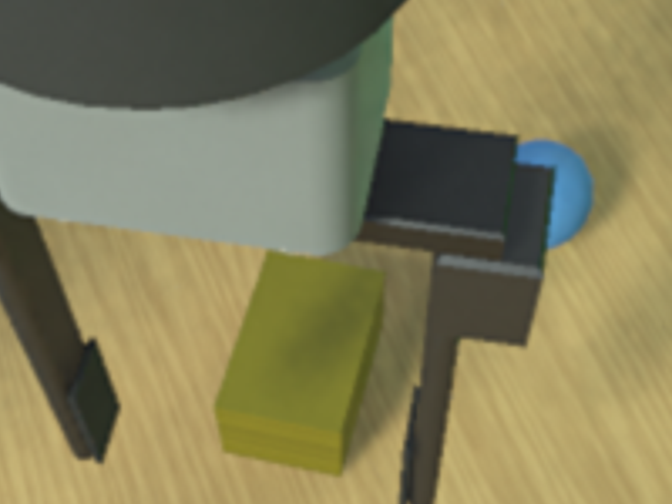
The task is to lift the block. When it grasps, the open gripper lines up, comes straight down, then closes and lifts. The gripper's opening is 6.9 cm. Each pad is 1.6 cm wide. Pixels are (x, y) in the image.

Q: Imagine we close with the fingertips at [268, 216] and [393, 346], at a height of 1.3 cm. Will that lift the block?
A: No.
